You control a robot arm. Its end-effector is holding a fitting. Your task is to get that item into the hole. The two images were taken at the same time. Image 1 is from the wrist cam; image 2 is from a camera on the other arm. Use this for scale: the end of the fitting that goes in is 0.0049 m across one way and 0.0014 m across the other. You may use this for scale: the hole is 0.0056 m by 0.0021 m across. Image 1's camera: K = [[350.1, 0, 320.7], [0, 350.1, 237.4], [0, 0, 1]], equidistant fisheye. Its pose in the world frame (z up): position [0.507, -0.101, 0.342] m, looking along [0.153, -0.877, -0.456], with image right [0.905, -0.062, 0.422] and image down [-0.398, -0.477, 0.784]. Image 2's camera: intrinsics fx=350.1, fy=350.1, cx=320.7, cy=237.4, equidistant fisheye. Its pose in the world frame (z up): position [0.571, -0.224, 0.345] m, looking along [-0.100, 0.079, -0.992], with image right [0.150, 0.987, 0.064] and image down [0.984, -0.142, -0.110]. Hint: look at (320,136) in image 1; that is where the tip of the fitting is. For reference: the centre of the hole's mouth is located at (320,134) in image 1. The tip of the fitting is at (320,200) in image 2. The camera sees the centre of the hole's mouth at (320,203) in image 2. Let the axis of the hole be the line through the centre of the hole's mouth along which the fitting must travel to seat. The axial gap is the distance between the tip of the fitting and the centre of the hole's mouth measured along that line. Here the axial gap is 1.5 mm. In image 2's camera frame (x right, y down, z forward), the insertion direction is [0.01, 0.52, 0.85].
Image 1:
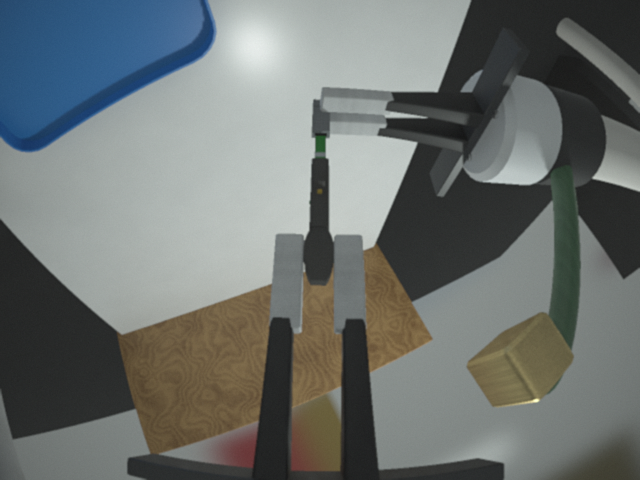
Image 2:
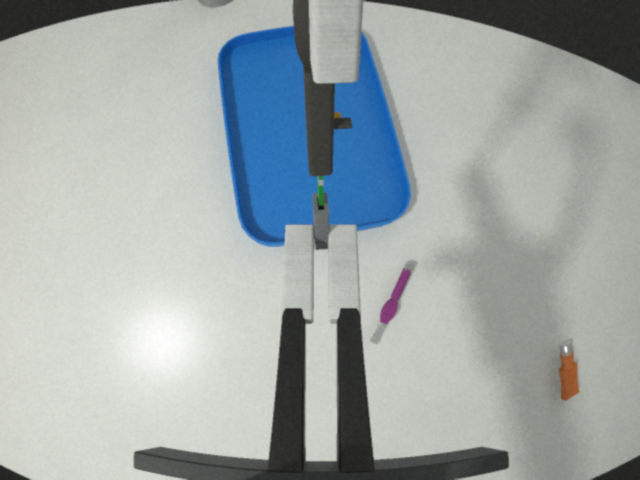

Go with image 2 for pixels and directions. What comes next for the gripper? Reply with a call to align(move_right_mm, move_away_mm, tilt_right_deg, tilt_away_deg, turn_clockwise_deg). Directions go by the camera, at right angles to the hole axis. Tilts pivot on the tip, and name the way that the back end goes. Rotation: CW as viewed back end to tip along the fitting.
align(0.0, 0.0, 0, 0, 0)
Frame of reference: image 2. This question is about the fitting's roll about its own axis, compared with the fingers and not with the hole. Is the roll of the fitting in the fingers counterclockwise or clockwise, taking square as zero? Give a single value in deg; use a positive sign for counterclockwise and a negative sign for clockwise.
0
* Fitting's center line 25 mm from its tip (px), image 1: (319,180)
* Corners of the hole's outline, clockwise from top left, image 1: (314,132), (326,133), (326,136), (314,136)
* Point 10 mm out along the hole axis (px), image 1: (320,150)
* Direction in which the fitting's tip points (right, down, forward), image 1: [0.01, -0.88, 0.48]
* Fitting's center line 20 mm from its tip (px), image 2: (320,155)
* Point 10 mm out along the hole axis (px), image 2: (320,182)
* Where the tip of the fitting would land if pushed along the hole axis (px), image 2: (320,203)
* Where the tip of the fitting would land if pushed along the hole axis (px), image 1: (320,134)
